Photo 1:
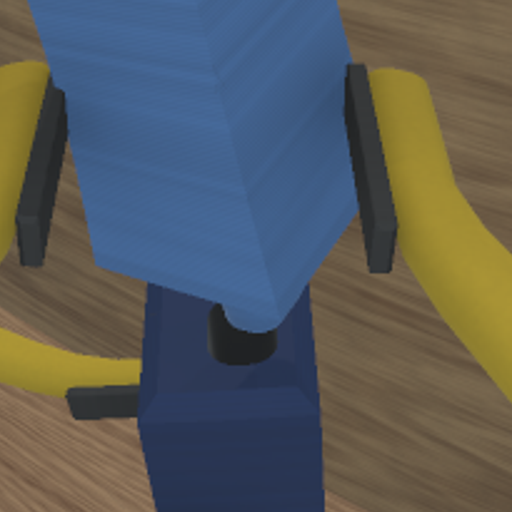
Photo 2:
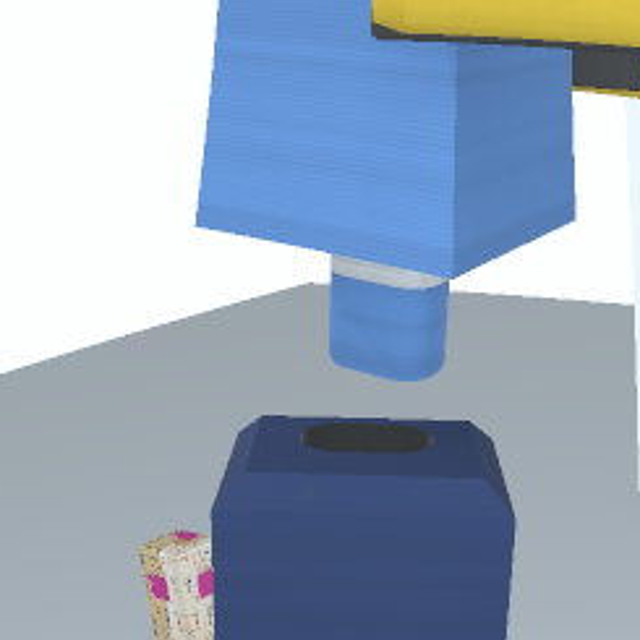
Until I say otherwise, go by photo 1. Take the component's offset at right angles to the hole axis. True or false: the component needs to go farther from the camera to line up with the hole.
True
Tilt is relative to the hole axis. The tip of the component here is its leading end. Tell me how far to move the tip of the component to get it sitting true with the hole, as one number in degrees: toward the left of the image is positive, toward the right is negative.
7°
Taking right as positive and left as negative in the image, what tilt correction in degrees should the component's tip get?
-7°
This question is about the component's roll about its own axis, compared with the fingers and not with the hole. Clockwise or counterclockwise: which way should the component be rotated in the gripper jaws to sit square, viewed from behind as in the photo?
Counterclockwise
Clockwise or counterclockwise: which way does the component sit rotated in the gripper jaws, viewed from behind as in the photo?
Clockwise
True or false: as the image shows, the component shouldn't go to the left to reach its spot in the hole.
False
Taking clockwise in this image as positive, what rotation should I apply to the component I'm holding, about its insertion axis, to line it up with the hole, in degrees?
-32°
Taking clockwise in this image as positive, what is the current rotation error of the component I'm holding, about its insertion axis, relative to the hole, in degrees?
+32°
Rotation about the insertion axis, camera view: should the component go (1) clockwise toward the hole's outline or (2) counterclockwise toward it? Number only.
2
